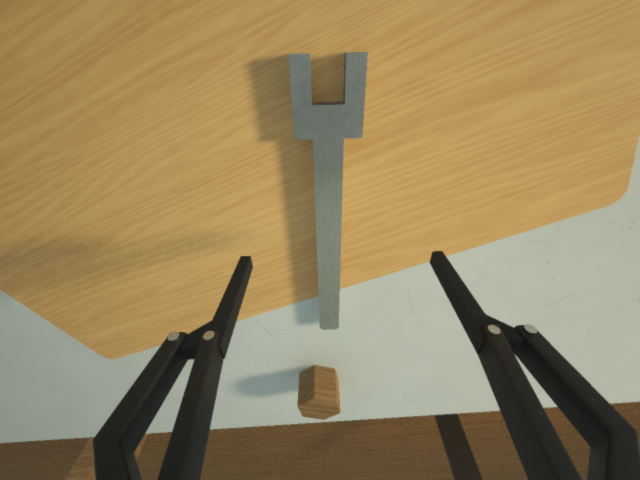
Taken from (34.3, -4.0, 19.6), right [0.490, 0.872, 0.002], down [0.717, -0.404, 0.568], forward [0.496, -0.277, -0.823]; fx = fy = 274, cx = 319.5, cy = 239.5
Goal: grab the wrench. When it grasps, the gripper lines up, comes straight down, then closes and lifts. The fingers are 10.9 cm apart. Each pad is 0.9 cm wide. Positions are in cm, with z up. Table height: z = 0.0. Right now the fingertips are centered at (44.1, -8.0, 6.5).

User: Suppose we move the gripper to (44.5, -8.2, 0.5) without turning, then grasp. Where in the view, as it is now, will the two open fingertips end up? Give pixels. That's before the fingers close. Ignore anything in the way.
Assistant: (268, 219) and (404, 215)

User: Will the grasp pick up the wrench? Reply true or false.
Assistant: true
